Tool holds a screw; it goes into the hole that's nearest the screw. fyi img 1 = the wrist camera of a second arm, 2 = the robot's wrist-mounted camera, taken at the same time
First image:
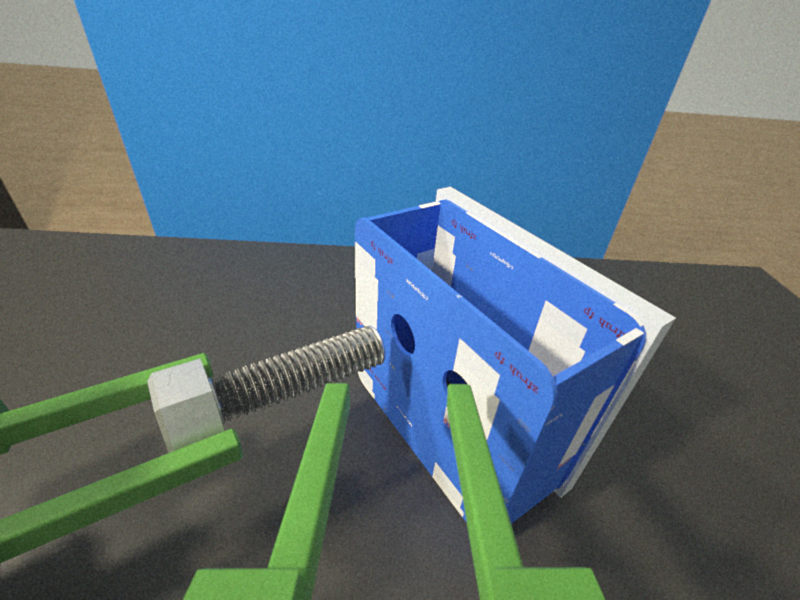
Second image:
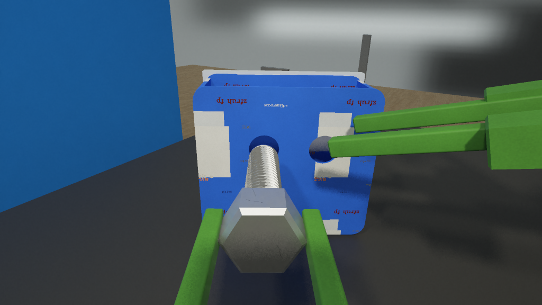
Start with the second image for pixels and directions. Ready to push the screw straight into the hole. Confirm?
No. Shift the screw 0.5 mm right. Then slide it straight in.
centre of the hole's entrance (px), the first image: [402, 334]
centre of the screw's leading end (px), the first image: [375, 344]
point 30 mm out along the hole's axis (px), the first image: [347, 356]
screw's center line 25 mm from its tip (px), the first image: [326, 362]
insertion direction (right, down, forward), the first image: [0.82, -0.30, 0.48]
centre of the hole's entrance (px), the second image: [264, 149]
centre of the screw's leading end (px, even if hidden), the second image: [263, 158]
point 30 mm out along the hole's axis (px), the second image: [264, 168]
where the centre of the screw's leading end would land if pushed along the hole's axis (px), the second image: [263, 149]
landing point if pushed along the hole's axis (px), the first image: [402, 333]
